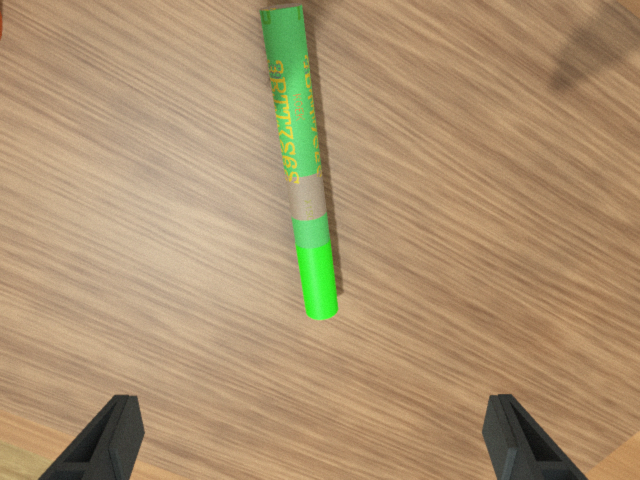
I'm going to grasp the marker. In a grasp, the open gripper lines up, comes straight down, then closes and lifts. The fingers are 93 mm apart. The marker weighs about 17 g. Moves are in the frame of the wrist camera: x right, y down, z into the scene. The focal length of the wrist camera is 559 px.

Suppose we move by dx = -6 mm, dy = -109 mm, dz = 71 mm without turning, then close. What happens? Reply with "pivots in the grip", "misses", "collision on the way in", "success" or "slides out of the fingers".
success

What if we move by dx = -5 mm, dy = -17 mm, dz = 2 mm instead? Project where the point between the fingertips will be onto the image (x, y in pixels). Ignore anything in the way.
(294, 349)

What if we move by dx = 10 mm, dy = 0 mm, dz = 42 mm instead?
(343, 376)

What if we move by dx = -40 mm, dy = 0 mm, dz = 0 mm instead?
(164, 413)
